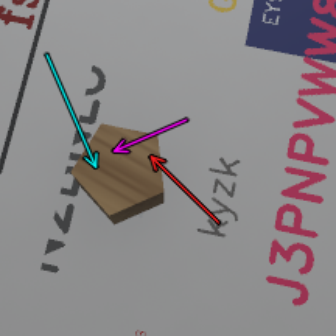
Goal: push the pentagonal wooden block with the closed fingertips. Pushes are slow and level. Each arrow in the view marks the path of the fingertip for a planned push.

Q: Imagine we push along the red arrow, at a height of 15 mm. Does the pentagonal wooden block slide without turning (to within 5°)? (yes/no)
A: no
